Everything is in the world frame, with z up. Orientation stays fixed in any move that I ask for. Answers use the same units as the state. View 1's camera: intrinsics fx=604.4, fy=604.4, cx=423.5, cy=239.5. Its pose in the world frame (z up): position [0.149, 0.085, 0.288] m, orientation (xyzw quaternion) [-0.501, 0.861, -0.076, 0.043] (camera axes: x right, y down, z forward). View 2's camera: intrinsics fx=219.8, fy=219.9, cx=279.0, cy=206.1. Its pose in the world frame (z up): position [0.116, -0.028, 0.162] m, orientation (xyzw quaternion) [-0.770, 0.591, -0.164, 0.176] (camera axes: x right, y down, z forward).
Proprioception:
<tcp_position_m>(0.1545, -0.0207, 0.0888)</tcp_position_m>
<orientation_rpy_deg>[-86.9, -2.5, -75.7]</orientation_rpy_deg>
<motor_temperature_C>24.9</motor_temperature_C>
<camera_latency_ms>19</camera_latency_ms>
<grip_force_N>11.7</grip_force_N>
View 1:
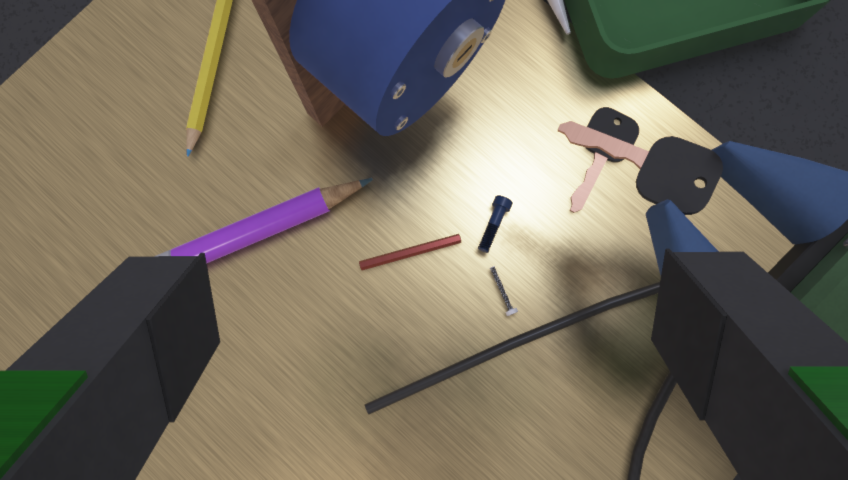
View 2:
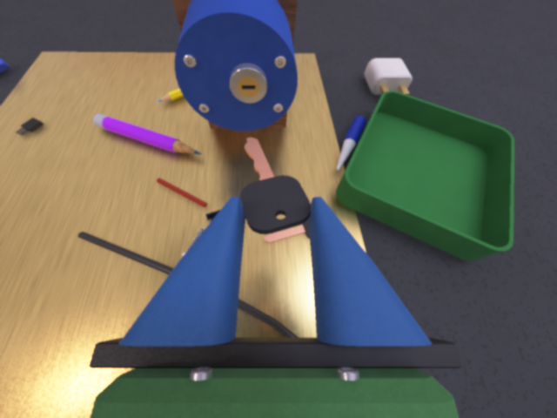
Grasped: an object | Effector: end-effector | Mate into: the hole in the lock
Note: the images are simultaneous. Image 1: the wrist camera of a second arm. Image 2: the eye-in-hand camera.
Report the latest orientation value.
[-86.9, -2.5, -75.7]

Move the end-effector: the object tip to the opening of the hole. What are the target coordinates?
(0.1973, -0.0063, 0.0865)

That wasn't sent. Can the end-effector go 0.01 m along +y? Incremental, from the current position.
(0.0000, 0.0100, 0.0000)
